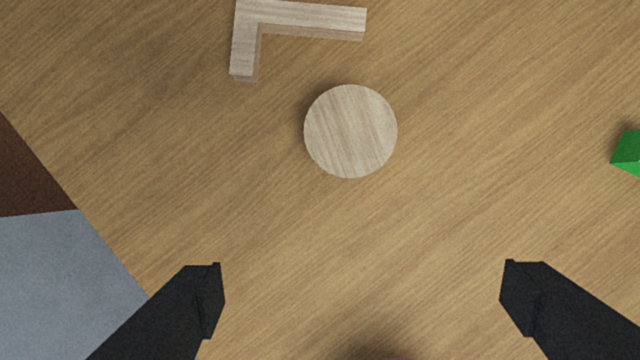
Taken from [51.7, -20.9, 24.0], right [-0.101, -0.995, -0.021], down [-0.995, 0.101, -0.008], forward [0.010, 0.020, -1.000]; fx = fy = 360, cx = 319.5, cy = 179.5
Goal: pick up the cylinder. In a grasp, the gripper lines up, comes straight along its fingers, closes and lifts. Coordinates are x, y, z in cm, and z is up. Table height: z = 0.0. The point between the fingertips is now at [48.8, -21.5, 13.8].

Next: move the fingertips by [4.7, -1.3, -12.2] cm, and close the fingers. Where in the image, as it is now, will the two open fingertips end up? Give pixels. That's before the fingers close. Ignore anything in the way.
[293, 151] and [419, 149]

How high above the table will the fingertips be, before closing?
1.6 cm

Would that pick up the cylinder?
Yes.

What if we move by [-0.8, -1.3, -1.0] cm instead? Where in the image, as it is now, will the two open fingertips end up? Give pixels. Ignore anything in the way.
[276, 295] and [531, 293]

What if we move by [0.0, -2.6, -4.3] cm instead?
[318, 246] and [514, 244]

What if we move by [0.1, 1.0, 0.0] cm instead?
[187, 283] and [463, 280]

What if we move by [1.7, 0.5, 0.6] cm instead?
[193, 225] and [487, 221]
